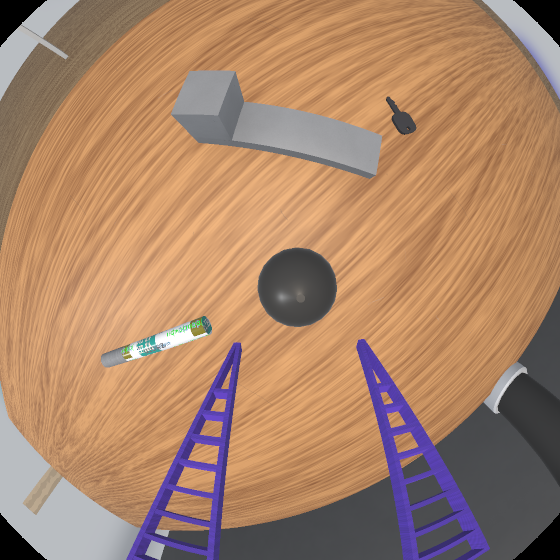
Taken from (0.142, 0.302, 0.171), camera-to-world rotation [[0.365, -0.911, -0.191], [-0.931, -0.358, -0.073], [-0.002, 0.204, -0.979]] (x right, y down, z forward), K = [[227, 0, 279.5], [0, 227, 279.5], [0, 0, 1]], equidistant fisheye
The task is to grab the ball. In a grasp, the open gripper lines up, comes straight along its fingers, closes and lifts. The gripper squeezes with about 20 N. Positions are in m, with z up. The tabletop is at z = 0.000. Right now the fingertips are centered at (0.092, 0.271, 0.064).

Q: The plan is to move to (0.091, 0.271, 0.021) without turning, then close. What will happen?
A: A finger catches its edge, and pushes it aside.
